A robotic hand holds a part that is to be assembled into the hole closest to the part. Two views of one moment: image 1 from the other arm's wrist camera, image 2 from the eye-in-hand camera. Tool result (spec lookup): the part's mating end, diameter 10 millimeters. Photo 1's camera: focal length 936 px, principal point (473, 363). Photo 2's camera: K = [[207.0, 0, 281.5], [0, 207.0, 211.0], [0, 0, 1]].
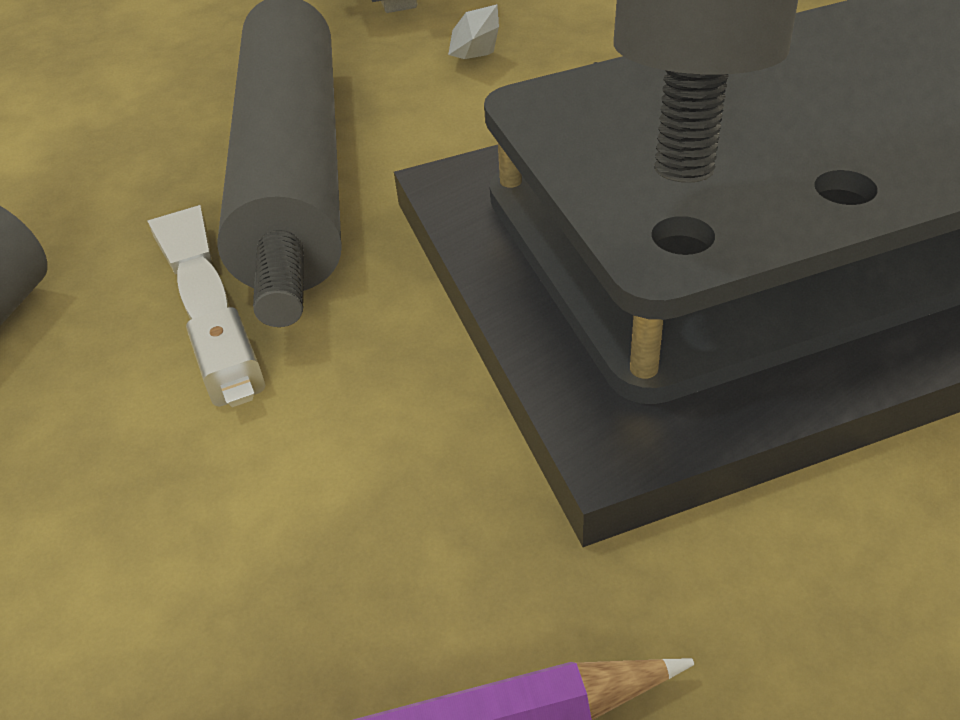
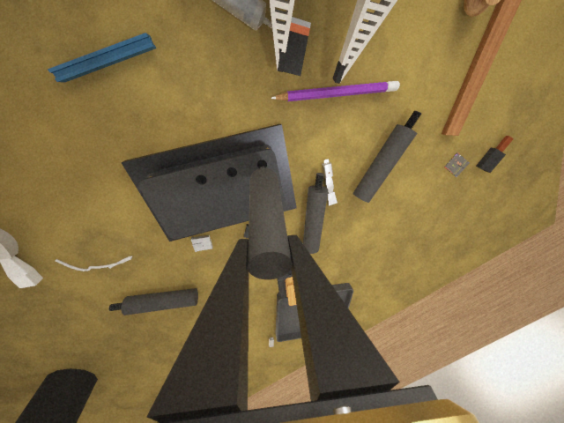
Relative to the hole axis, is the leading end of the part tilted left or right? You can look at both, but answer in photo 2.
Right
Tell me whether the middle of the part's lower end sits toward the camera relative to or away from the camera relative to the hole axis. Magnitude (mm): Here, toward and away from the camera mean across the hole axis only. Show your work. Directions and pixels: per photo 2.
Photo 2: leading end at (263, 170), hole at (262, 164)
Photo 1: leading end at (683, 170), hole at (683, 235)
Let g be the gap along the axis, d the offset away from photo 2's camera, and s the offset to the right in photo 2
s ≈ -0.5 mm
In photo 2 it looks 5.7 mm out along the axis: 0.3 g + 0.95 d = 5.7
In photo 1 it looks 10.5 mm out along the axis: 0.79 g + 0.48 d - 0.37 s = 10.5
Solving: g = 11.6 mm, d = 2.3 mm
Answer: Away, 2.3 mm
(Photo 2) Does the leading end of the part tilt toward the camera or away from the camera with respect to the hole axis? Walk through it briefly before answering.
If it were straight, the part would be seen about 19° from end-on
It's seen about 27° from end-on
Its back end leans 27 - 19 = 8° away from the camera, so its leading end points toward the camera
Answer: Toward
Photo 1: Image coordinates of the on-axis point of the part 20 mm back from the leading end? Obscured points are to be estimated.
(699, 48)
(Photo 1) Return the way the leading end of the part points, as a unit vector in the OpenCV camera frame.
[0.01, 0.81, 0.59]
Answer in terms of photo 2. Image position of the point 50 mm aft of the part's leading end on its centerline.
(265, 198)
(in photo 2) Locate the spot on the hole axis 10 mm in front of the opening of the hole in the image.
(263, 167)
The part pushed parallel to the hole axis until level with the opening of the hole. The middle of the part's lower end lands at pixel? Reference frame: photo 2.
(262, 167)
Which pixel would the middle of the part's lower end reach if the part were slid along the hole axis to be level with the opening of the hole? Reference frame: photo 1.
(677, 226)
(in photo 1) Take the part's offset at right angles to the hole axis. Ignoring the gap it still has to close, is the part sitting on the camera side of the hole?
No
